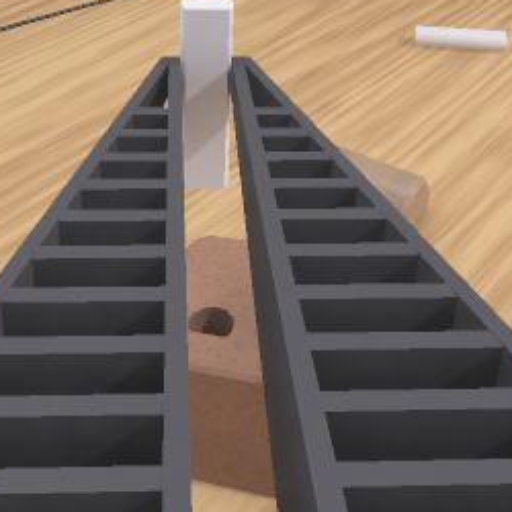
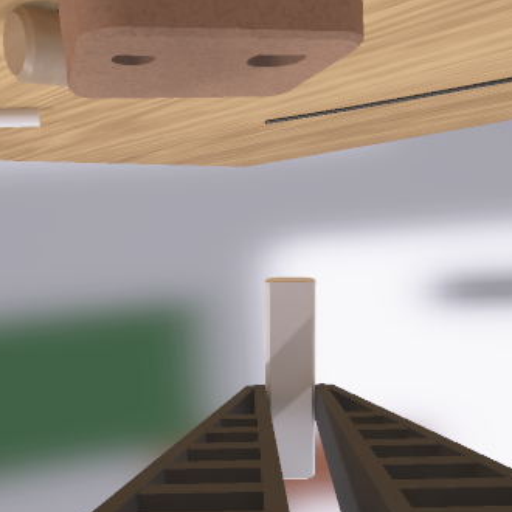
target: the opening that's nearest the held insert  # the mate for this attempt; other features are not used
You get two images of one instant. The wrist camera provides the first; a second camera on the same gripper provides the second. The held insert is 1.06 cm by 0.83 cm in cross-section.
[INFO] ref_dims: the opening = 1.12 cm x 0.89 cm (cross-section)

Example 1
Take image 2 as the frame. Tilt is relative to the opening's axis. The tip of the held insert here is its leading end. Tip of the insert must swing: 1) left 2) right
1

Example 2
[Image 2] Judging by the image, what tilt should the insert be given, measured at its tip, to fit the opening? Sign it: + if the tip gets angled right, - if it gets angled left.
-3°

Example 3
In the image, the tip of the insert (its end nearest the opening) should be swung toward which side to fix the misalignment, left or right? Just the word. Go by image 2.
left

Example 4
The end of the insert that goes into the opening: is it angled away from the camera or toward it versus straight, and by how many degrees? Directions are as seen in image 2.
Toward the camera, 2°

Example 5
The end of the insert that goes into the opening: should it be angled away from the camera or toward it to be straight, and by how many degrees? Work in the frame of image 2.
Away from the camera, 2°

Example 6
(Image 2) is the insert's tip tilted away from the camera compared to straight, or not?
no
